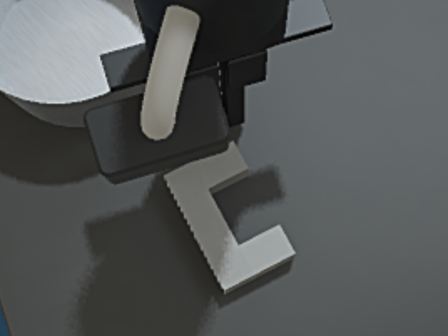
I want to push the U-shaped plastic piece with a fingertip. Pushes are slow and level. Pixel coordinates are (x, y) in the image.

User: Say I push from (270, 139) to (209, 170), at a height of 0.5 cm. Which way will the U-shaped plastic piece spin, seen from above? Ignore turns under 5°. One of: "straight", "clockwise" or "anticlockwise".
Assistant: anticlockwise
